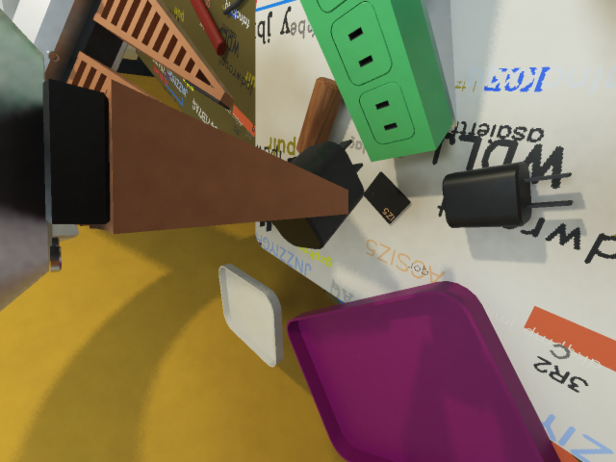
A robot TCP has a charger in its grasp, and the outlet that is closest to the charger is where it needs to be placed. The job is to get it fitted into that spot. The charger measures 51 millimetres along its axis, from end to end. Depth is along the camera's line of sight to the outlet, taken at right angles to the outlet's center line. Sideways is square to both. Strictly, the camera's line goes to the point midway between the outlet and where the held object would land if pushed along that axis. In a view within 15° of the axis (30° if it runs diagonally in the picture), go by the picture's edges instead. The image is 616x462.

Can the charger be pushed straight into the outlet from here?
Yes. It's lined up and straight, so slide it straight in.
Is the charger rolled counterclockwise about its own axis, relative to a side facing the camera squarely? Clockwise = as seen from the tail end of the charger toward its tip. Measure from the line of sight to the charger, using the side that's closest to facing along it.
No
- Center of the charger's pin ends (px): (352, 153)
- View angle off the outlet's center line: 35°
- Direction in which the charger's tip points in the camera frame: [0.58, -0.67, 0.47]
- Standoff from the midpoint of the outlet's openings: 38.5 mm
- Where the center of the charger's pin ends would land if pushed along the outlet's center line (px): (386, 116)
